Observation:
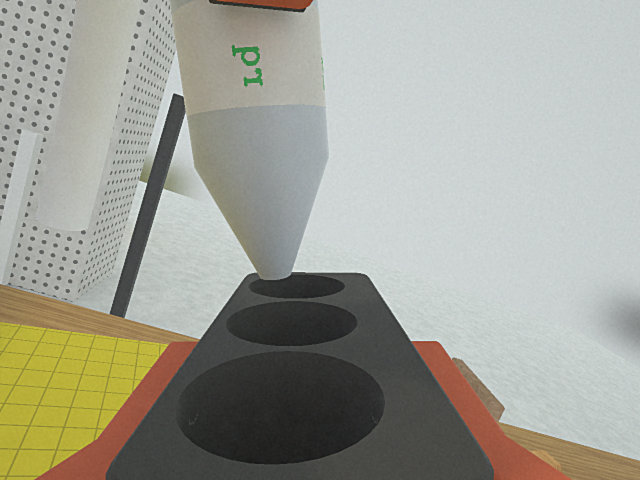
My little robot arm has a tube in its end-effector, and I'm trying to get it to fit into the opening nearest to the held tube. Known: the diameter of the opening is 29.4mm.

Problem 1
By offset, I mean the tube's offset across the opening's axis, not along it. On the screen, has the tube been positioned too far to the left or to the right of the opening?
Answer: It has been positioned too far to the left.

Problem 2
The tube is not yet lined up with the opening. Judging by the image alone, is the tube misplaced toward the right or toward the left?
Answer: Toward the left

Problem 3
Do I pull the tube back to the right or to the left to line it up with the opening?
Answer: right

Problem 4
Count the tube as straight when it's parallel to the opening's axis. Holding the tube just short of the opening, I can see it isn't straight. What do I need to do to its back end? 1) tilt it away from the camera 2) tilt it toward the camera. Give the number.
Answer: 1

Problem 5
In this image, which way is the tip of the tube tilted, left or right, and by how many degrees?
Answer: Right, 5.5 degrees

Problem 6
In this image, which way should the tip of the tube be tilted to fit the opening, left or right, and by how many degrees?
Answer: Left, 5.5 degrees

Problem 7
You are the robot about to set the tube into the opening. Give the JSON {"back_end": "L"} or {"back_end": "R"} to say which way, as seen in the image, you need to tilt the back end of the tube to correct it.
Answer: {"back_end": "R"}
